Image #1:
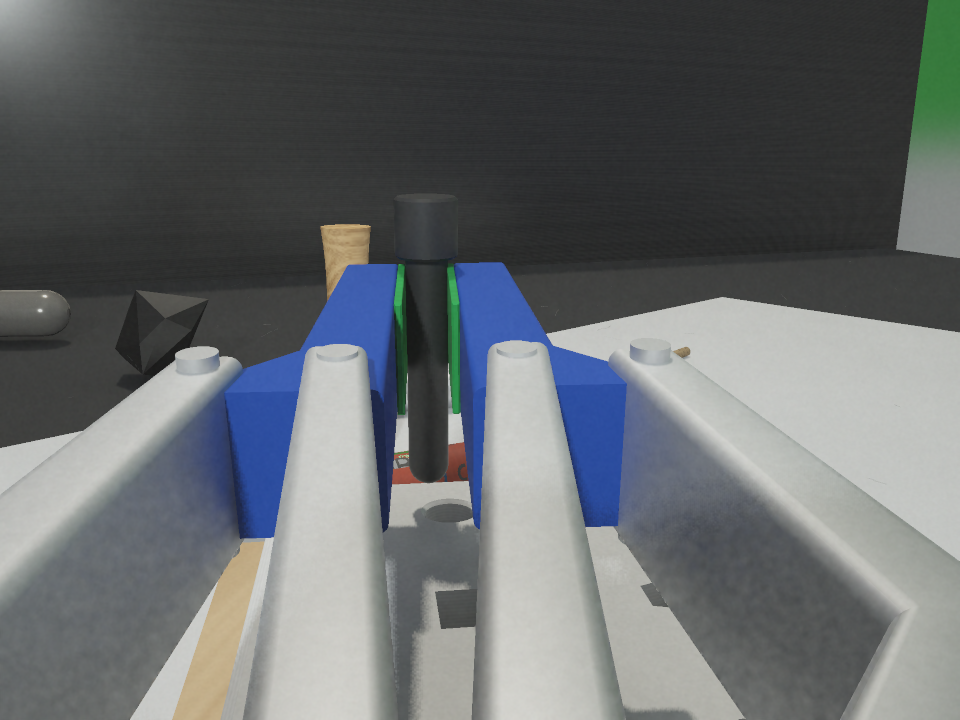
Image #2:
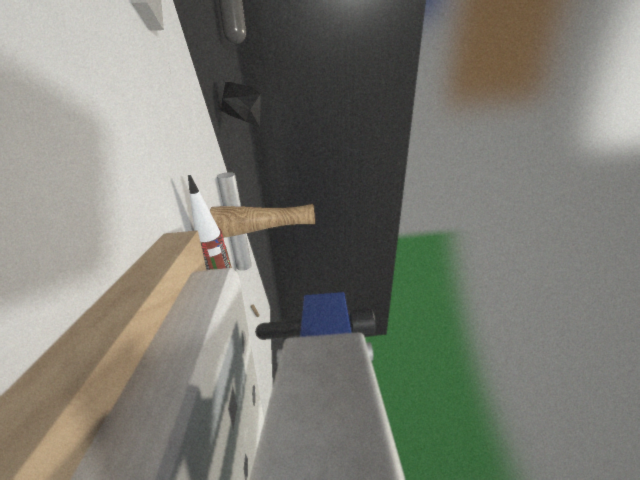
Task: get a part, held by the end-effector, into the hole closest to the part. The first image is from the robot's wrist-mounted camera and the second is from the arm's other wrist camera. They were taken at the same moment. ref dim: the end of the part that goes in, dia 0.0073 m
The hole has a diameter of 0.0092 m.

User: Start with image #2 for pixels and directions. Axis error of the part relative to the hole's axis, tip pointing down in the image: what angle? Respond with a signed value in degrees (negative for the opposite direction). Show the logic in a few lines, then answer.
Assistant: Tip at (255, 332)
50 mm back along its center line: (367, 321)
If it were straight, that would be at (366, 319)
The difference has a component of 2.3 px down in the image
At about 2.29 px/mm, that's 2.3 / 2.29 = 1.0 mm
Its tail end leans asin(1.0 / 50) = 1° that way, so its tip points up in the image
Answer: -1

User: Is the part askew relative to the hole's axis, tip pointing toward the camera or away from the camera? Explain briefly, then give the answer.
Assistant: If it were straight, the part would be seen about 82° from end-on
It's seen about 80° from end-on
Its tail end leans 82 - 80 = 2° toward the camera, so its tip points away from the camera
Answer: Away
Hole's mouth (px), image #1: (449, 510)
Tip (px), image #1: (428, 481)
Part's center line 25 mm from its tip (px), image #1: (427, 352)
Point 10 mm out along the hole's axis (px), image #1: (449, 459)
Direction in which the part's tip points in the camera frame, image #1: [-0.01, 0.96, 0.29]
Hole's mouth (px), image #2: (244, 343)
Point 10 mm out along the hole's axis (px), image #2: (267, 340)
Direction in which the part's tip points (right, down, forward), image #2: [-1.00, 0.08, -0.05]
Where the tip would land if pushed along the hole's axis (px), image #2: (243, 333)
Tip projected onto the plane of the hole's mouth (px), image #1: (429, 506)
